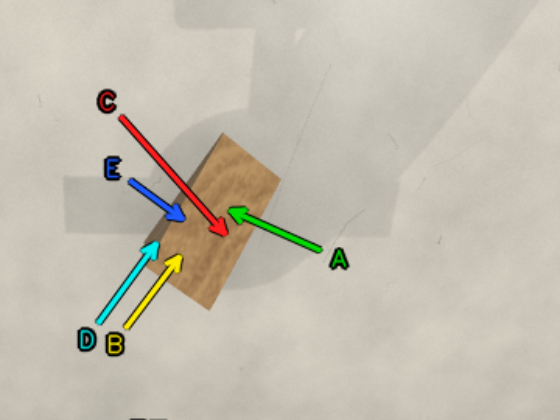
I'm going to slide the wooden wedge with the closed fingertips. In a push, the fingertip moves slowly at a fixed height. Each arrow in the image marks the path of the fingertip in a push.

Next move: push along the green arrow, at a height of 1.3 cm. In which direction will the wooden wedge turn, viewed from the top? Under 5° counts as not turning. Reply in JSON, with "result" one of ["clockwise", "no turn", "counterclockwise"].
{"result": "counterclockwise"}
